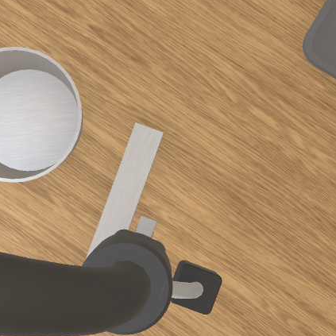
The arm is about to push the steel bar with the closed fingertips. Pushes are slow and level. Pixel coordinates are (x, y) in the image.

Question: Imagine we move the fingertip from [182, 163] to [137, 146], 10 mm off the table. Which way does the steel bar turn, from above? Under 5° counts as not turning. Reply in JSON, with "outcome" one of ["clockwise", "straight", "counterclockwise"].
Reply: {"outcome": "counterclockwise"}

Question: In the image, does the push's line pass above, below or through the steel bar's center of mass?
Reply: Above it

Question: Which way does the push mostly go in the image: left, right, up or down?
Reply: left
